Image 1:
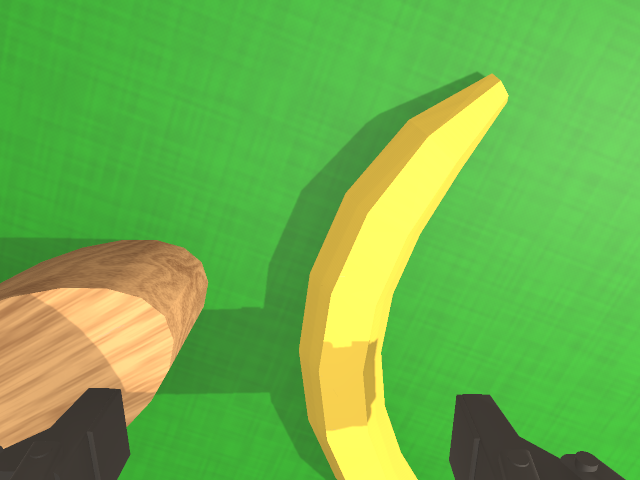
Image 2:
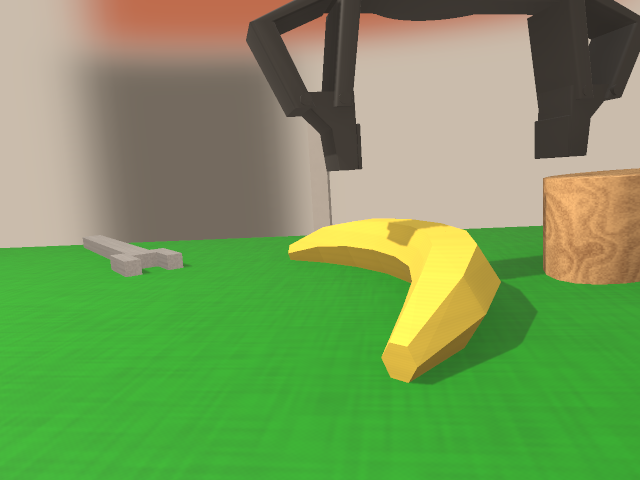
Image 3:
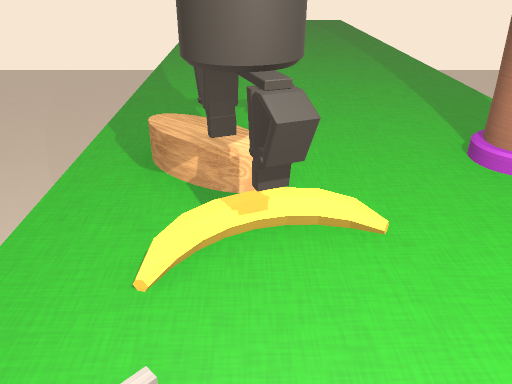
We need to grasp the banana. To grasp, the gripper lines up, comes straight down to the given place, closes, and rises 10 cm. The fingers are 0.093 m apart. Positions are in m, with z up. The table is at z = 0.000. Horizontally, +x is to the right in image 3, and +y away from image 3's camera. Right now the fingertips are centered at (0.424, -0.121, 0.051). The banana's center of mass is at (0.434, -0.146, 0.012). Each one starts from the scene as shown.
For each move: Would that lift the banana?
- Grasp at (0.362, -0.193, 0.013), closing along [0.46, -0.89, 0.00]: No.
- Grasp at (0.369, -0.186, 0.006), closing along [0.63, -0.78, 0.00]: Yes.
